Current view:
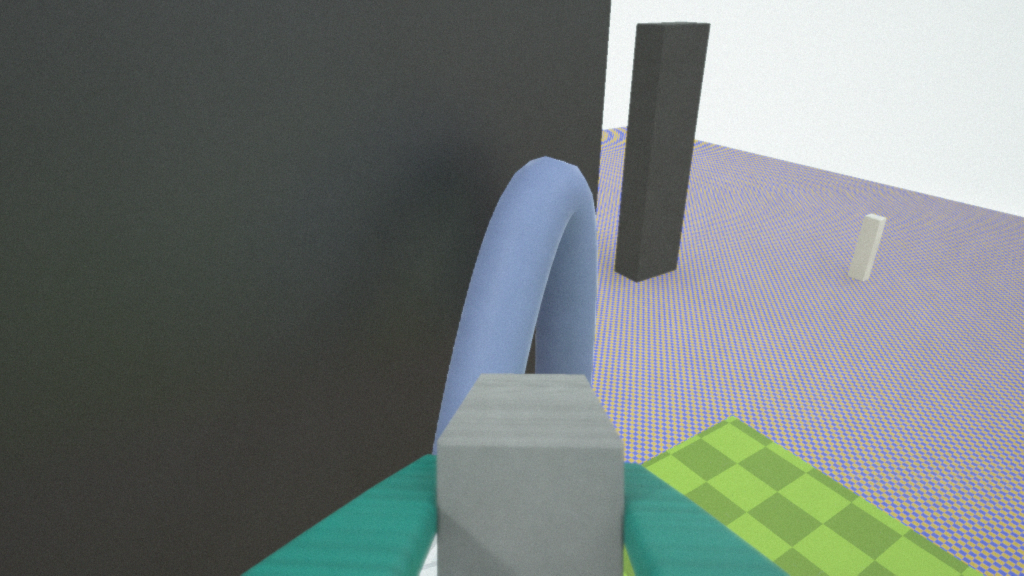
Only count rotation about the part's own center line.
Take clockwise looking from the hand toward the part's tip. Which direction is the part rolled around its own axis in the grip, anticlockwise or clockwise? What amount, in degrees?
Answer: Anticlockwise, 1°
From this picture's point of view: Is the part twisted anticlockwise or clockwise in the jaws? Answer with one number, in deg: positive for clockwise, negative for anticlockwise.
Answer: -1
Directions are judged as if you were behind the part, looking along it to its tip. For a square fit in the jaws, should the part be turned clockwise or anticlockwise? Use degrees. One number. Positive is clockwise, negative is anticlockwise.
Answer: +1
